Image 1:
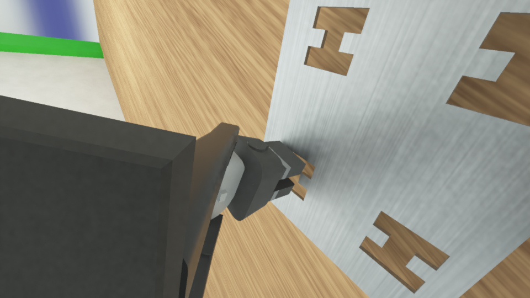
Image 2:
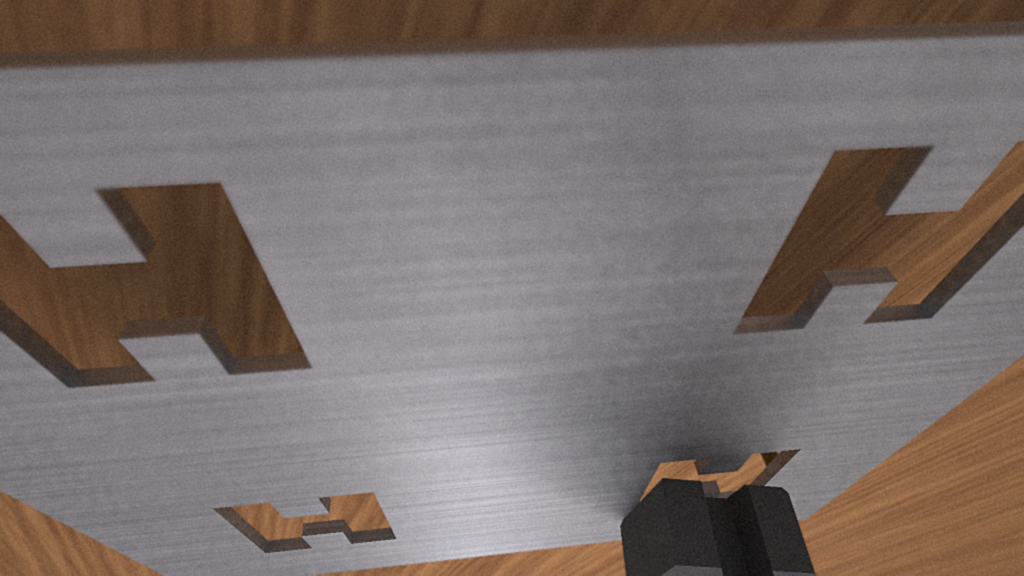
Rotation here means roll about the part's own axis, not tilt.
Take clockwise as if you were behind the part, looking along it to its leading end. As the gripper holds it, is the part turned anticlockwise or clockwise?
Clockwise
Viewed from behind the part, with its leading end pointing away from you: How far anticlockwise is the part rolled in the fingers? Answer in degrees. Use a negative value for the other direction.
-11
